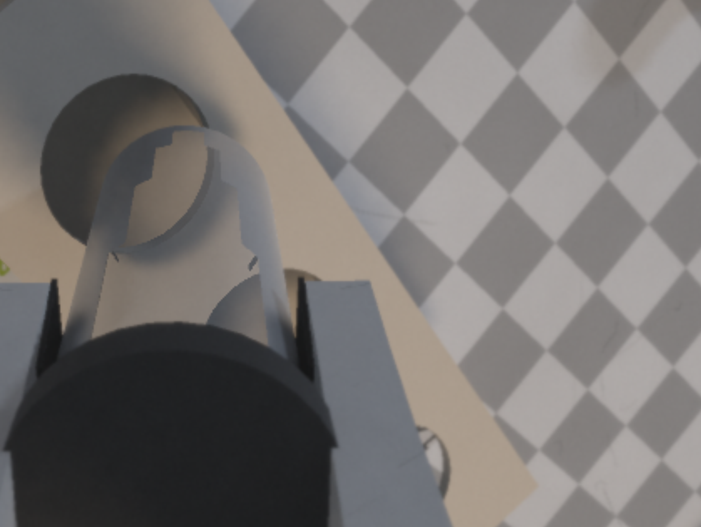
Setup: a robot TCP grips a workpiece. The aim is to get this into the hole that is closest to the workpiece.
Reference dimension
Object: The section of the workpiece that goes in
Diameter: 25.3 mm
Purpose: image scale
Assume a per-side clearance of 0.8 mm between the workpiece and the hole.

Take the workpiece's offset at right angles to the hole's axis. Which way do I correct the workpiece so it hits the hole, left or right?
left
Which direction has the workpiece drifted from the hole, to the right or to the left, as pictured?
It has drifted to the right.
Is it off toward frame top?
No
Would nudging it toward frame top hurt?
No
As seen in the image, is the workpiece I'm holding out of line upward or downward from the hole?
downward
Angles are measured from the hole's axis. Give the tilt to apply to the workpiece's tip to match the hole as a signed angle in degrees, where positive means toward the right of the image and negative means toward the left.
-22.8°
